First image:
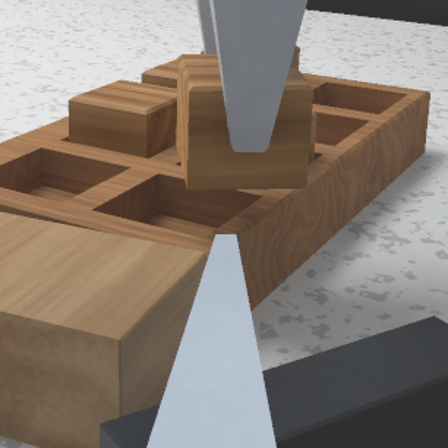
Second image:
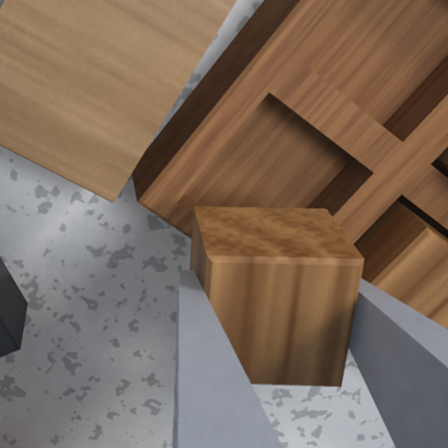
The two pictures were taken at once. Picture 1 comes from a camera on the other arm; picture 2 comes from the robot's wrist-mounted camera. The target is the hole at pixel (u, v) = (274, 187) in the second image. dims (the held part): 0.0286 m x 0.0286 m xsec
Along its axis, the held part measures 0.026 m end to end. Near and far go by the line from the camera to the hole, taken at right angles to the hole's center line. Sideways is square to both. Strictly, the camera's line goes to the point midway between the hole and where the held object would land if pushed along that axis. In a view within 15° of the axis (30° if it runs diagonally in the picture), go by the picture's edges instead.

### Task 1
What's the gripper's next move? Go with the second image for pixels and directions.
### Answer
Swing the held part's rear end 2° right, pivoting on its leading end. Roll it 36° clockwise, as seen from its rear end. Move the held part 13.3 mm right and 8.1 mm to the near side. Then push it straight in.
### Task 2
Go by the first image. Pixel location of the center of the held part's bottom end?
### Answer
[238, 168]
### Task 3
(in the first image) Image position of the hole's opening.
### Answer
[179, 203]
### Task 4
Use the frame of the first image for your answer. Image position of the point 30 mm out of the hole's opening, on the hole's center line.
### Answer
[181, 91]
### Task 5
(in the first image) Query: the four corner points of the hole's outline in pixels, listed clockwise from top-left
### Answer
[91, 210], [158, 173], [263, 196], [203, 238]
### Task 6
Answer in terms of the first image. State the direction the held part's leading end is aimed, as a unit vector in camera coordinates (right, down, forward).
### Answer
[-0.01, 0.94, 0.35]
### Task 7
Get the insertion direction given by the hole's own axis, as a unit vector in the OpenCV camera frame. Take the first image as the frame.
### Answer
[-0.02, 0.95, 0.31]
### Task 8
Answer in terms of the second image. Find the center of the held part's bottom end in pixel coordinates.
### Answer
[252, 264]
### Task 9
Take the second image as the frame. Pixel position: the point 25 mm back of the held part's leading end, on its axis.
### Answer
[276, 323]
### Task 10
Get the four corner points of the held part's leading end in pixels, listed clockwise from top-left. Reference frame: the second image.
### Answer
[197, 208], [320, 211], [304, 316], [190, 313]
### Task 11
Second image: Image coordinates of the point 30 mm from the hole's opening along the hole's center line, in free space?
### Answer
[315, 243]
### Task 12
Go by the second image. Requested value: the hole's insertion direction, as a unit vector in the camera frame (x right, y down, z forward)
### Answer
[0.00, -0.38, 0.92]
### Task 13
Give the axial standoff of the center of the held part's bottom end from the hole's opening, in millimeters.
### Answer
11.7 mm
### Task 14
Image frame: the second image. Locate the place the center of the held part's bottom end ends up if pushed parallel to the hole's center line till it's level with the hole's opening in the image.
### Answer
[241, 241]
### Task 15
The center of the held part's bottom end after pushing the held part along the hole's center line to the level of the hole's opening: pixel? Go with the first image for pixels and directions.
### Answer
[236, 211]
